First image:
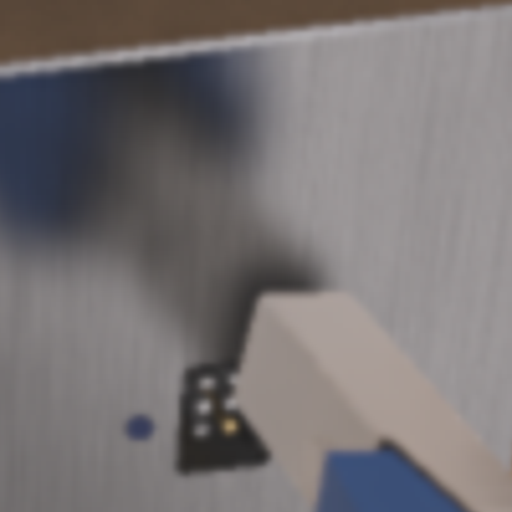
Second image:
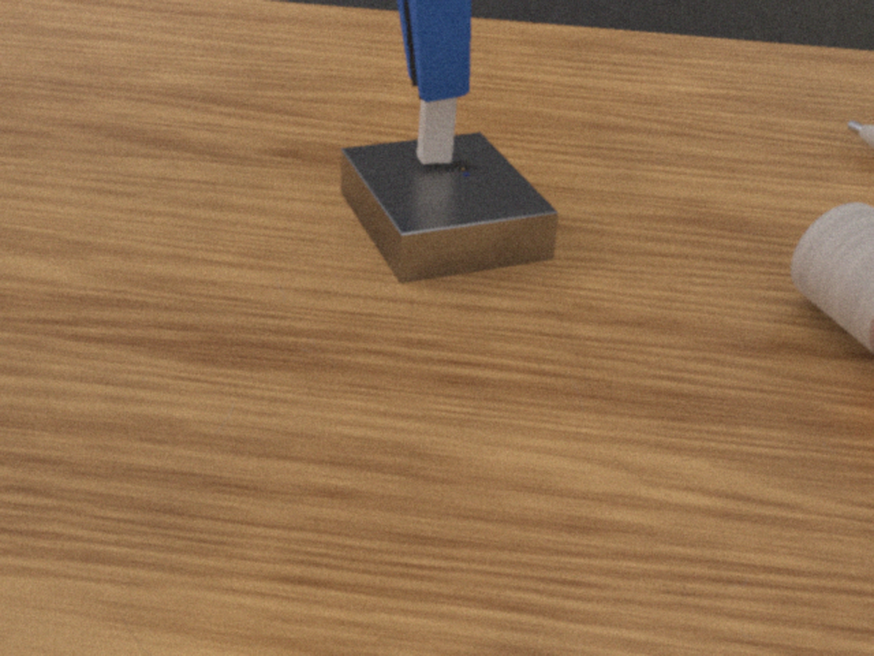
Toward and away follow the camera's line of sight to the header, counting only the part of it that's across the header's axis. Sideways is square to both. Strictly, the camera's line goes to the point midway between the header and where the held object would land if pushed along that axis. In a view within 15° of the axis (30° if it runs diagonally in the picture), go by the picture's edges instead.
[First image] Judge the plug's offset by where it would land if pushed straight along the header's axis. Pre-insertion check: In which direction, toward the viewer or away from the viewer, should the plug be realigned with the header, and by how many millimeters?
Away from the viewer, 3.3 mm

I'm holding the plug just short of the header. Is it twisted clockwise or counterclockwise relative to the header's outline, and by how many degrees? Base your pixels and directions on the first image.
Clockwise, 7 degrees.

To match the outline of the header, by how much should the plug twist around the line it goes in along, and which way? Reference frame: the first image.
Anticlockwise, 7°.

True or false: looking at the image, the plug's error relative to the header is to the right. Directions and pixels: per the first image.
True

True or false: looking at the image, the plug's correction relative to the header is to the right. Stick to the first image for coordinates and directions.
False
